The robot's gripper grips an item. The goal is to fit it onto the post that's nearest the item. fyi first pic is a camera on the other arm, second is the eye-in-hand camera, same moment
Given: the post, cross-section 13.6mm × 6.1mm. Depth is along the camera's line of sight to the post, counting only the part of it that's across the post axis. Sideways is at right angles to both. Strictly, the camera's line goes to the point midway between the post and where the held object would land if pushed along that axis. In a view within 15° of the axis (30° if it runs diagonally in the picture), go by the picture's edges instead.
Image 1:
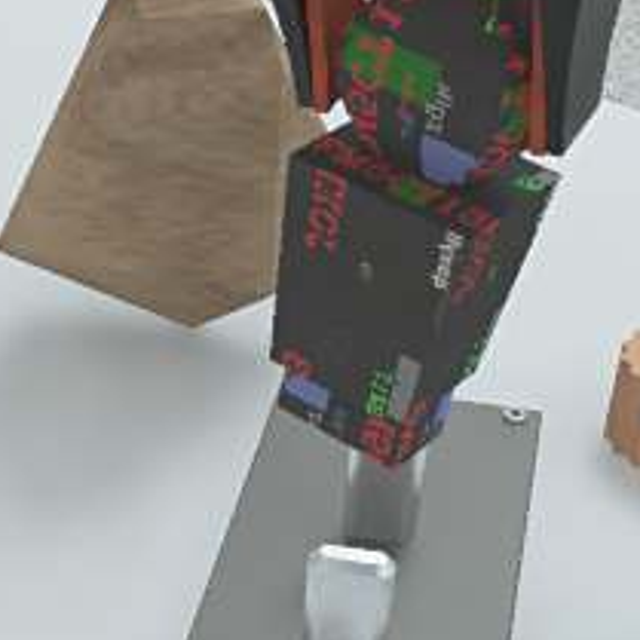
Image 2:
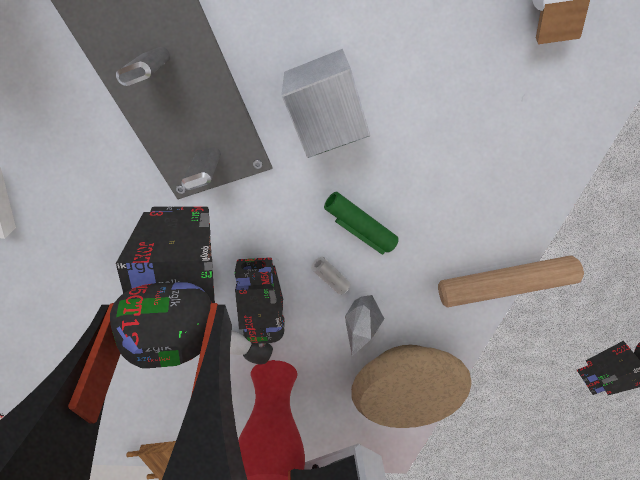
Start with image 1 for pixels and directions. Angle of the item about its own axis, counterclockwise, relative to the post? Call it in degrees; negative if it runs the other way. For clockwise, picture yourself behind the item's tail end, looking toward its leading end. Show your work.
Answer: Across its leading end, its midline runs from (300, 388) to (419, 453)
Matched to the post, that would run from (288, 402) to (429, 438)
So it's rolled about 24° clockwise
Answer: -24
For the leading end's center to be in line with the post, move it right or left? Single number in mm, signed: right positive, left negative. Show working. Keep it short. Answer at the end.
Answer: Leading end at (358, 420), post at (353, 554)
Gap along the axis ≈ 25.4 mm
Pushed straight on, it lands at (342, 562)
Its miss has a component of 9.4 px left
Scale that way ≈ 6.55 px/mm
Offset = 9.4 / 6.55 = 1.4 mm
Answer: 1.4
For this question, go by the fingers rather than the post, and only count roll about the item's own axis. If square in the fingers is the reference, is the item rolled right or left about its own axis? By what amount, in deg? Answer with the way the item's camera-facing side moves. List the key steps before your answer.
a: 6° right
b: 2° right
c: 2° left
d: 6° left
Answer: Across its leading end, its midline runs from (300, 388) to (419, 453)
Square in the fingers, that would run from (296, 391) to (422, 450)
So it's rolled about 6° left
Answer: d
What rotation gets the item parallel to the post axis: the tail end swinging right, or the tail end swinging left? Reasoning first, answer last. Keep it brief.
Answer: Leading end at (358, 420)
50 mm back along its center line: (447, 91)
If it were straight, that would be at (396, 74)
The difference has a component of 52.0 px right
At about 8.17 px/mm, that's 52.0 / 8.17 = 6.4 mm
Its tail end leans asin(6.4 / 50) = 7° that way, so its leading end points left
Answer: left
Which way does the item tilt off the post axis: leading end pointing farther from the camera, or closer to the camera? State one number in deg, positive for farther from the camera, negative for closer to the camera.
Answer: 3
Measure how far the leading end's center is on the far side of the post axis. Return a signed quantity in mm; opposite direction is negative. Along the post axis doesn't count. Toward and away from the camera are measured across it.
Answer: -2.3
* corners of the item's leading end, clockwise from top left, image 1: (274, 406), (325, 370), (442, 434), (394, 473)
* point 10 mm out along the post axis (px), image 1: (359, 500)
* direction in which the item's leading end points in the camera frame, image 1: [-0.12, 0.70, 0.71]
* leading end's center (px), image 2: (181, 220)
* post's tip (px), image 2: (195, 182)
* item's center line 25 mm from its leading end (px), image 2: (175, 261)
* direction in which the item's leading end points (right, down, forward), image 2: [-0.18, -0.59, 0.79]
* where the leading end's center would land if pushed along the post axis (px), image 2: (195, 188)
